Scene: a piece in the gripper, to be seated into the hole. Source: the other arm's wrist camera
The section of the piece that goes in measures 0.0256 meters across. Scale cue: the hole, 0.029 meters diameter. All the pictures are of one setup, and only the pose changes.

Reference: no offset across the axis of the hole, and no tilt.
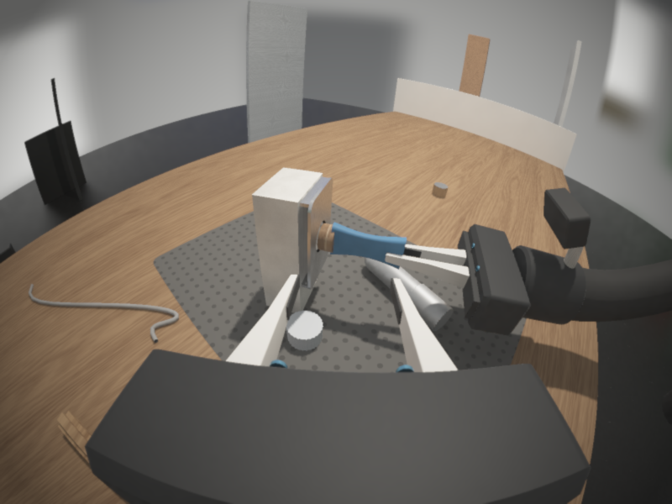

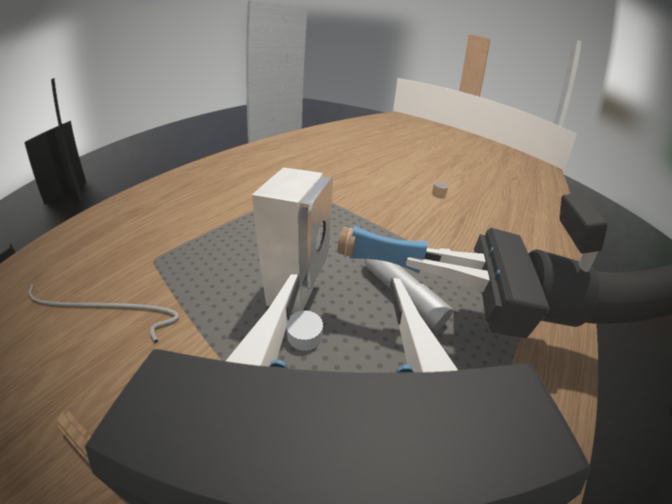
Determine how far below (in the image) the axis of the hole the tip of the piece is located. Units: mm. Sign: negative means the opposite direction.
-0.3
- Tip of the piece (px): (340, 240)

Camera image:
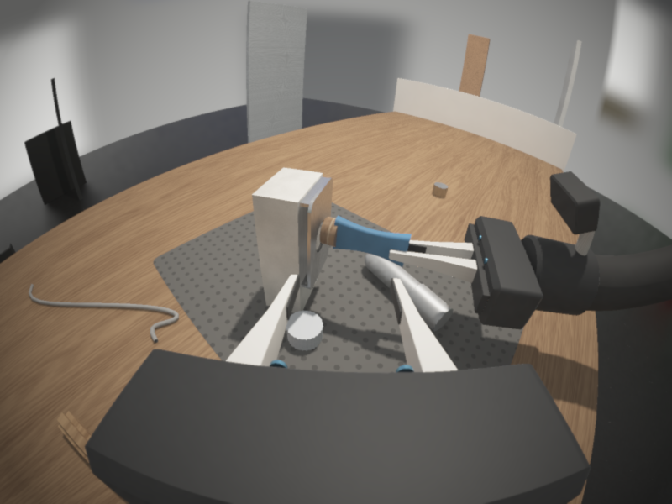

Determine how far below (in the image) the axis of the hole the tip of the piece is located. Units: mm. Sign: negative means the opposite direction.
-6.6
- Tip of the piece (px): (324, 229)

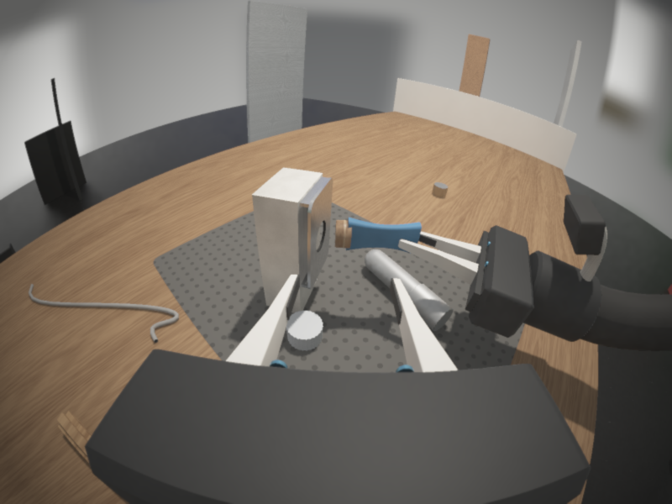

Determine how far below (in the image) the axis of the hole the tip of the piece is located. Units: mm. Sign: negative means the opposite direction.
-5.2
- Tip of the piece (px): (335, 233)
